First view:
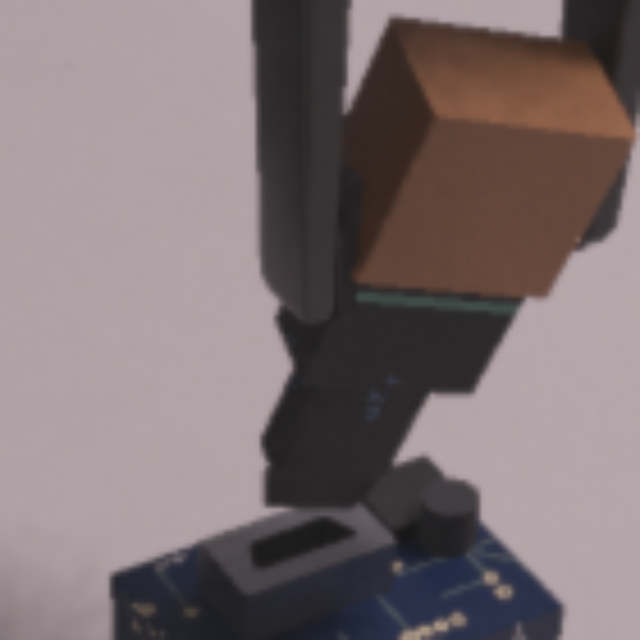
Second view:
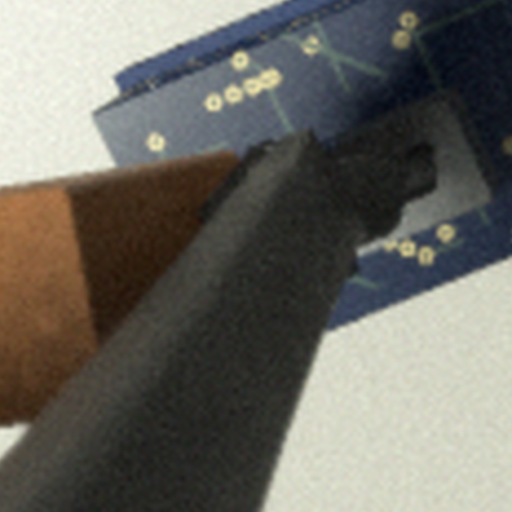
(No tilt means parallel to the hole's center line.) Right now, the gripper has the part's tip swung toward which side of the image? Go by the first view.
Left
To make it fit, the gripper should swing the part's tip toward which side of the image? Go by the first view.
Right
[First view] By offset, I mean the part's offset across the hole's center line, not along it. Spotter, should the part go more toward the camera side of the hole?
No
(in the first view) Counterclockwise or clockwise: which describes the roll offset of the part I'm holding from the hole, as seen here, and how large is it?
Clockwise, 11°.
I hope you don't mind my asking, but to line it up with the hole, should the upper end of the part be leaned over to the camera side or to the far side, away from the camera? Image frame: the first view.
Far side
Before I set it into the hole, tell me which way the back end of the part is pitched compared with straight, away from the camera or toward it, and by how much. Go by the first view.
Toward the camera by 4°
